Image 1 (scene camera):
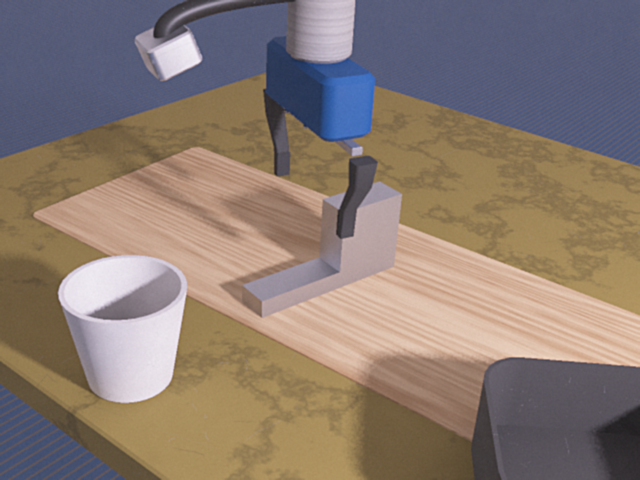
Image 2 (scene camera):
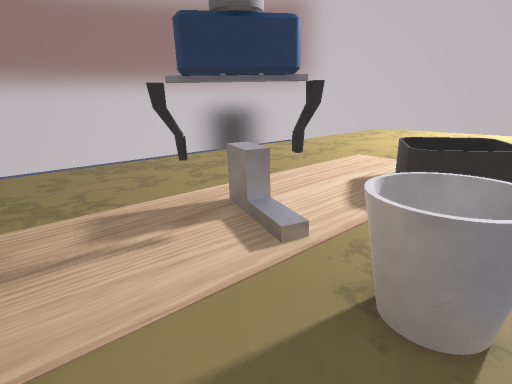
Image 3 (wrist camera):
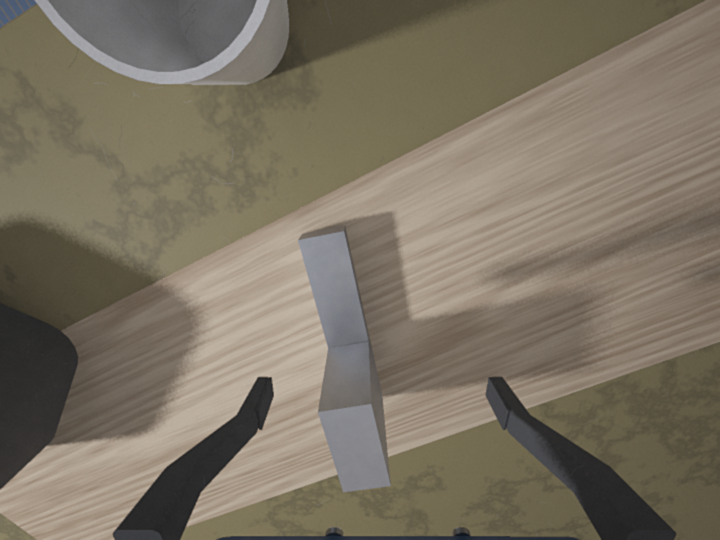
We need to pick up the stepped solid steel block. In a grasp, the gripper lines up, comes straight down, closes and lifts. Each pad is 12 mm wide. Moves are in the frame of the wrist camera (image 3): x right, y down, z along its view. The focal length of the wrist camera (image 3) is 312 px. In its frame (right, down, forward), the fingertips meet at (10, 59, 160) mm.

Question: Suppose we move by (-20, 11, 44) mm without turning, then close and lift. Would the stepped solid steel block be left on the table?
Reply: No.

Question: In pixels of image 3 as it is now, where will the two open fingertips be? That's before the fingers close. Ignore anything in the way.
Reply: (261, 377) and (428, 377)

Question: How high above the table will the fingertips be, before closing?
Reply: 30 mm

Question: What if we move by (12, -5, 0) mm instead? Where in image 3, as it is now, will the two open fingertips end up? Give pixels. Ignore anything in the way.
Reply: (296, 376) and (509, 376)

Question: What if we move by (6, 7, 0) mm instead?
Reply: (284, 399) and (497, 399)

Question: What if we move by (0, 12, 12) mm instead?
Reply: (279, 400) and (477, 400)
